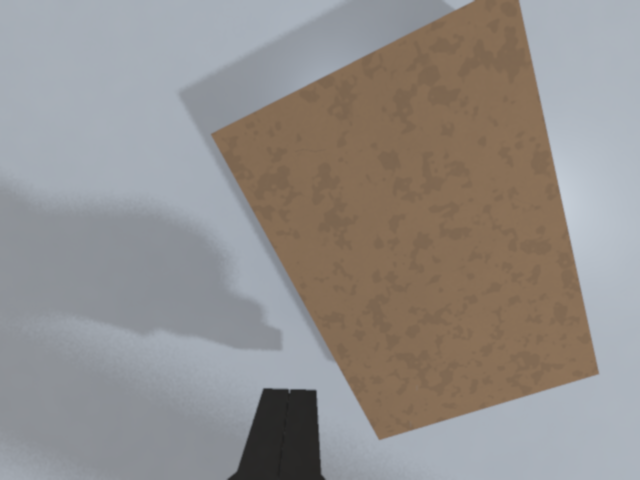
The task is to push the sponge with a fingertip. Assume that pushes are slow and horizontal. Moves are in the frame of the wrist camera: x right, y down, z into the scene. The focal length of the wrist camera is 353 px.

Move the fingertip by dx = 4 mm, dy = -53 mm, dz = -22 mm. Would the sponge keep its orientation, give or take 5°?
No.
